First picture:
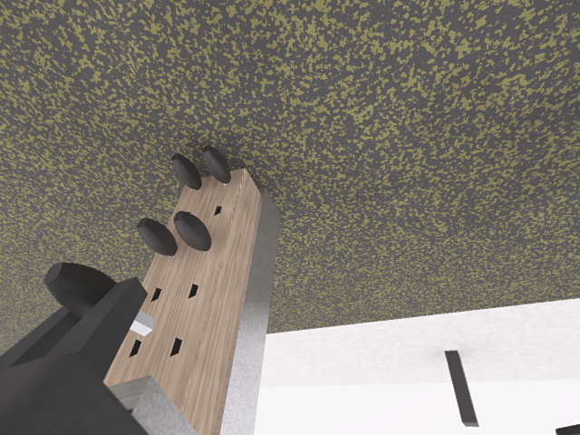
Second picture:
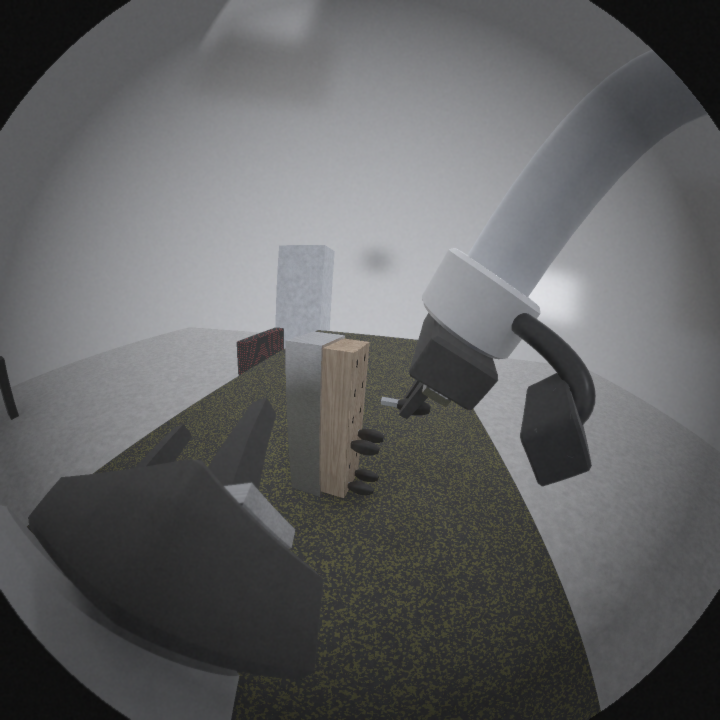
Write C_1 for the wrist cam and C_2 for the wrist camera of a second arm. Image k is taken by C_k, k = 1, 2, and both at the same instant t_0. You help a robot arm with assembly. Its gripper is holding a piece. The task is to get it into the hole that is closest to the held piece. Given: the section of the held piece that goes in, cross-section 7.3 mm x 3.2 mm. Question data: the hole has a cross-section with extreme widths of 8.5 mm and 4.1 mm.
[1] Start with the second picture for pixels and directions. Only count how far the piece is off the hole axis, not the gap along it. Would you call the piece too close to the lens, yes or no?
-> Yes
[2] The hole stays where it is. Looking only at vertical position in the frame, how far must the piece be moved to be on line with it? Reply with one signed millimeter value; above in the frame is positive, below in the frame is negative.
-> +2.4 mm
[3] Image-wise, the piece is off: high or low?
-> Low
